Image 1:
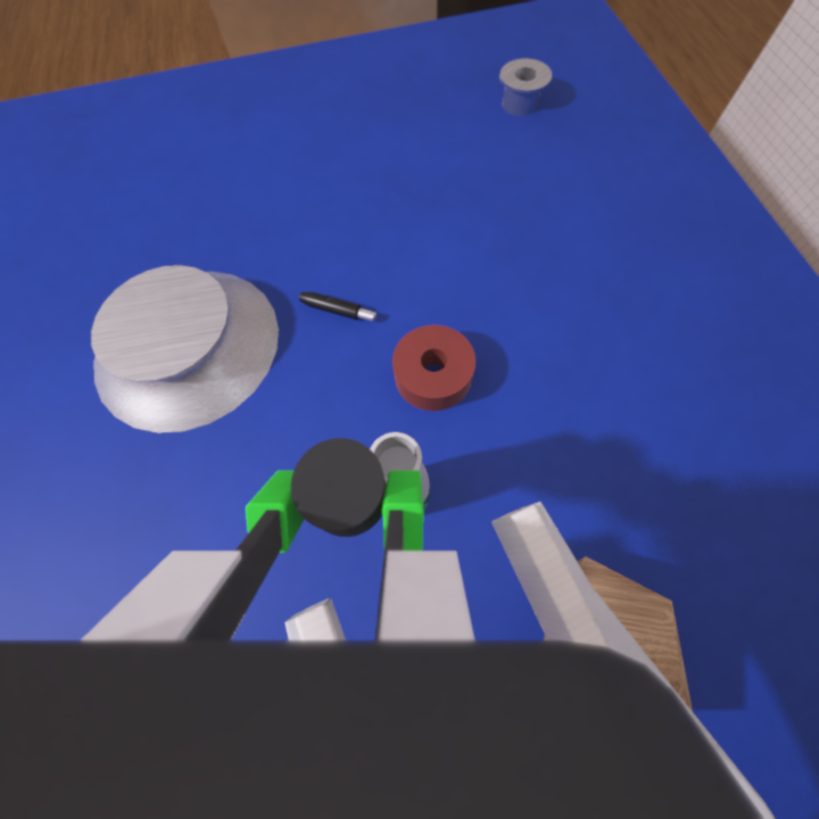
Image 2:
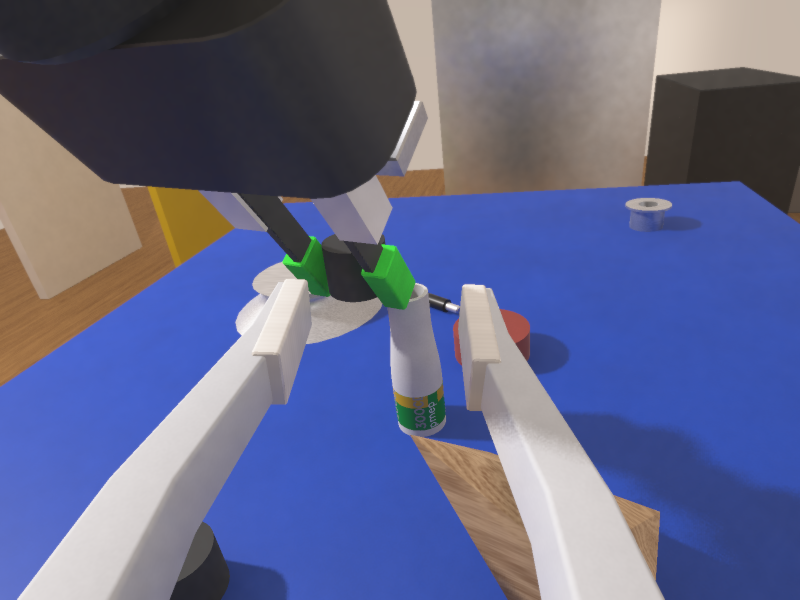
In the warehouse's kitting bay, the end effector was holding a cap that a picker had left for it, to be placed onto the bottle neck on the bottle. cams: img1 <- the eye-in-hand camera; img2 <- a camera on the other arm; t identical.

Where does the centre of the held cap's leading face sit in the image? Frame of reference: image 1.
x=348, y=495
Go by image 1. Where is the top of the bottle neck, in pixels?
x=394, y=457
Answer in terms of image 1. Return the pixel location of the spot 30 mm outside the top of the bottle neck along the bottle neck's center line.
x=386, y=428
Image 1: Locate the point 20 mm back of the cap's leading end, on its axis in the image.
x=337, y=483
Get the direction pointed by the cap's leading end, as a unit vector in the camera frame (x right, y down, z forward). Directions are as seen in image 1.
[0.00, 0.37, 0.93]
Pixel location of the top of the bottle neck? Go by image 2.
x=406, y=291
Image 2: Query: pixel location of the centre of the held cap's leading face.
x=359, y=288
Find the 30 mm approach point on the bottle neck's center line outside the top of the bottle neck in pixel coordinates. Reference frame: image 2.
x=398, y=224
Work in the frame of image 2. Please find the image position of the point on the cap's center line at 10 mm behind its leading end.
x=356, y=265
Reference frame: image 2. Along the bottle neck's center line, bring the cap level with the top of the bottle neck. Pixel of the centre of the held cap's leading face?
x=362, y=303
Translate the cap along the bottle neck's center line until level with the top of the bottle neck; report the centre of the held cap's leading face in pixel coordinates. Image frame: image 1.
x=352, y=499
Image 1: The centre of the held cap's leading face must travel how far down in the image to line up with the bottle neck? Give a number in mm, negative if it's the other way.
-14.3
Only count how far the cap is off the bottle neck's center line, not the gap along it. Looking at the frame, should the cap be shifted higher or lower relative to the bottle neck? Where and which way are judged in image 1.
Higher
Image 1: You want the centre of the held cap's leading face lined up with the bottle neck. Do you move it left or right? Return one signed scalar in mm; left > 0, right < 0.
-14.0
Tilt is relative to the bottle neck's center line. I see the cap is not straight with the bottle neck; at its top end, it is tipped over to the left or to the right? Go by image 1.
It is tipped to the right.
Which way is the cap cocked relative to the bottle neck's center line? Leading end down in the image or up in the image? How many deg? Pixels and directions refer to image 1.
0°
